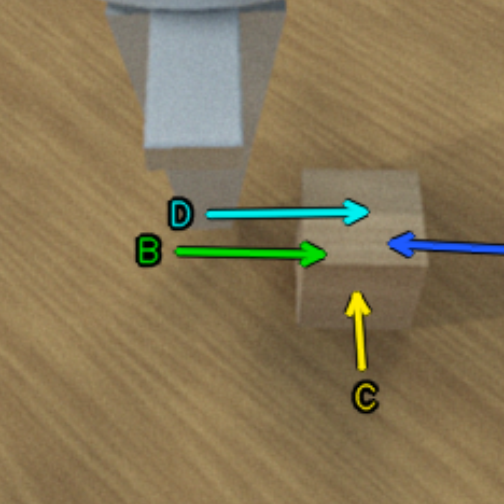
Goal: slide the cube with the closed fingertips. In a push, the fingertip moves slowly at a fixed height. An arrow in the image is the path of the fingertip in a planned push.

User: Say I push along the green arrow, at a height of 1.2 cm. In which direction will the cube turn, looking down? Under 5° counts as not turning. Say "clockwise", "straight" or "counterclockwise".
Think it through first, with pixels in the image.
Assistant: The push goes from [178, 251] to [321, 254].
In the image, it goes mostly right.
The center of mass is at [356, 250]. Projected to the push's height, it's at [355, 255].
The push's line passes through the center of mass.
Pushing right, through the center of mass, slides it with almost no turn.
Answer: straight
